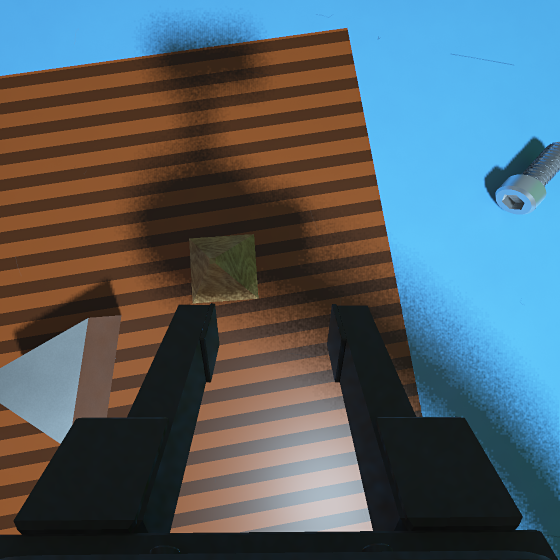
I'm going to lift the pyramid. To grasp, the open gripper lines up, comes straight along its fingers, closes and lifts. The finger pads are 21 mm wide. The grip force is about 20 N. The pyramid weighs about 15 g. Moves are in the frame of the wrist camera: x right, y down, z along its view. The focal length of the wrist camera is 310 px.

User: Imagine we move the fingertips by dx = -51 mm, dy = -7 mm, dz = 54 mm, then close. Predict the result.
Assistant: The fingers miss it, and close on air.

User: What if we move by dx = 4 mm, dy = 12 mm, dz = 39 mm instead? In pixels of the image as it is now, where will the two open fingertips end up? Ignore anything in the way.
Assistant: [240, 336] and [325, 336]

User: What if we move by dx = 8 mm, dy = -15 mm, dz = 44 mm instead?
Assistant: [249, 283] and [331, 284]

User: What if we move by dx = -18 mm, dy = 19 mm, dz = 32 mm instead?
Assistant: [194, 354] and [282, 354]

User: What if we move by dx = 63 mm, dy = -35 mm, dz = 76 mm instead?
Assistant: [340, 253] and [409, 253]

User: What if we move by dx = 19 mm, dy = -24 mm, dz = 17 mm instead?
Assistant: [268, 265] and [366, 266]

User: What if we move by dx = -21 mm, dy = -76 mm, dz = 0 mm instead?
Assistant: [163, 130] and [275, 132]

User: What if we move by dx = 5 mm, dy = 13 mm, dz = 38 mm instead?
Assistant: [241, 339] and [326, 339]
